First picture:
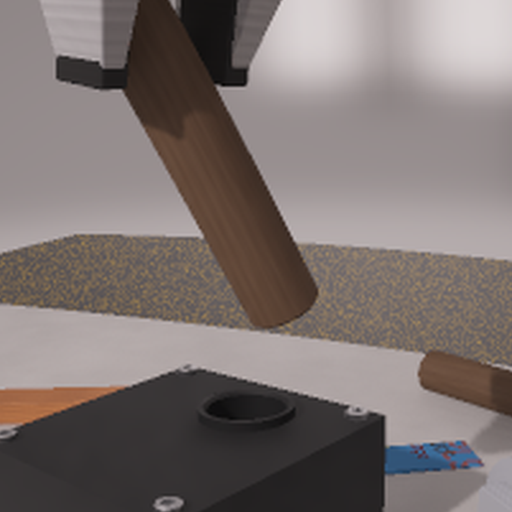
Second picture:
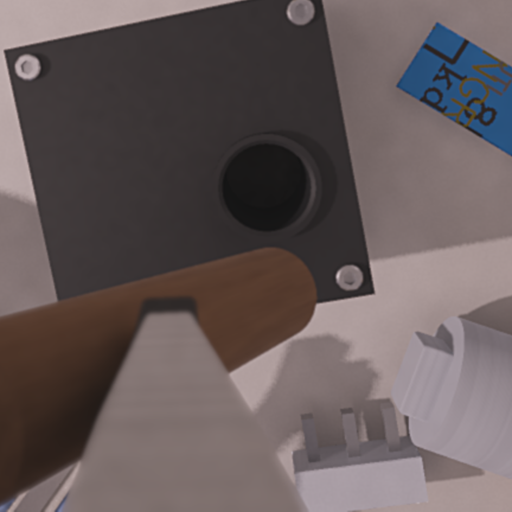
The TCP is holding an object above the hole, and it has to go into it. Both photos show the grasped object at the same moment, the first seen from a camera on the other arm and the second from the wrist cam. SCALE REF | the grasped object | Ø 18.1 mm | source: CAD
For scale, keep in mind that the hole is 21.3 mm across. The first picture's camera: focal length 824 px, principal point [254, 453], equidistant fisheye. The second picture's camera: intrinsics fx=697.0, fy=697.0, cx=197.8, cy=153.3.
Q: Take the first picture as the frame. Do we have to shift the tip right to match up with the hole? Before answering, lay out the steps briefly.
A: Tip at [286, 309], hole at [246, 404]
Gap along the axis ≈ 28.8 mm
Pushed straight in, it lands at [289, 420]
Its miss has a component of 42.5 px right
Scale that way ≈ 3.86 px/mm
Offset = 42.5 / 3.86 = 11.0 mm
Final answer: No
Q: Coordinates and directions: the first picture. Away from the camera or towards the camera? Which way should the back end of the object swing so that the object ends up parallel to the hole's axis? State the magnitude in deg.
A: 12° away
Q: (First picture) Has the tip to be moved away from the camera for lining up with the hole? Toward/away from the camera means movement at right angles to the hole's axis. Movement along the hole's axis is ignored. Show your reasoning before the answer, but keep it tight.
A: Tip at [286, 309], hole at [246, 404]
Gap along the axis ≈ 28.8 mm
Pushed straight in, it lands at [289, 420]
Its miss has a component of 17.4 px towards the camera
Scale that way ≈ 1.36 px/mm
Offset = 17.4 / 1.36 = 12.8 mm
Final answer: Yes
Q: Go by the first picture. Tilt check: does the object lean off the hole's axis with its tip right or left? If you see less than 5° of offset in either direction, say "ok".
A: Right
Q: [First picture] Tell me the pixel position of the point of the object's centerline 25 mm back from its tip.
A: [240, 220]
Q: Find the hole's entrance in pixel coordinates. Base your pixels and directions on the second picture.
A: [266, 188]
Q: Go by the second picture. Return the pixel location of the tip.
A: [275, 292]
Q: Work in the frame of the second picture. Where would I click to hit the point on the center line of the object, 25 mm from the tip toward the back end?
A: [216, 316]
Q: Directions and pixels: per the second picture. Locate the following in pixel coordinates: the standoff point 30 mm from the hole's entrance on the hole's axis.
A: [270, 209]
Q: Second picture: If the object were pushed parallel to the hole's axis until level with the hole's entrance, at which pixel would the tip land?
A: [270, 257]
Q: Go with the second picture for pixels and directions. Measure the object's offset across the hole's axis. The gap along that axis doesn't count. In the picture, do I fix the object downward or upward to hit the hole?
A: Fix it upward in the picture.
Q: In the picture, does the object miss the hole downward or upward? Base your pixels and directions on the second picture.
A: It misses downward in the picture.
